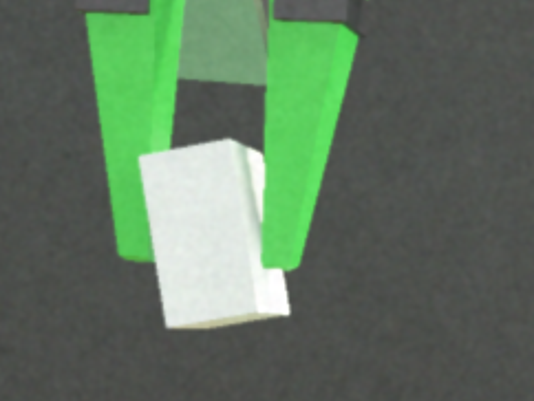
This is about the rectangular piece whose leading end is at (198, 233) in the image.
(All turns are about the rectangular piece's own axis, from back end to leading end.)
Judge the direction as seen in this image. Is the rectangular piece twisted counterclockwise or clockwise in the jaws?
counterclockwise

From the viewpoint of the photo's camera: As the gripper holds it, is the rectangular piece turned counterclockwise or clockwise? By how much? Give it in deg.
counterclockwise, 14°
